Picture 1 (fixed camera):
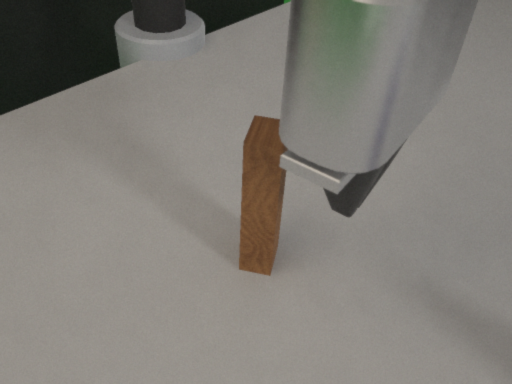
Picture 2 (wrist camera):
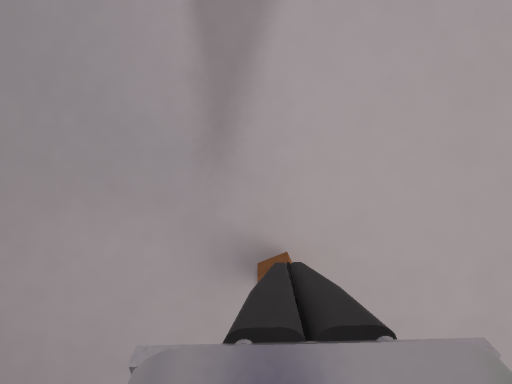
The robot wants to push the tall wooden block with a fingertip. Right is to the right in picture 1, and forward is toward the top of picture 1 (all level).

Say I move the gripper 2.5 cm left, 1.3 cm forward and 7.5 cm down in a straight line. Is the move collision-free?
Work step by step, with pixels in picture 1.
Path of the gripper's tip: [346, 206] to [280, 281]
Height above the table: 6.9 cm to -0.6 cm
After 3.4 cm, the body of the gripper hits the tall wooden block at [283, 149].
Answer: No.
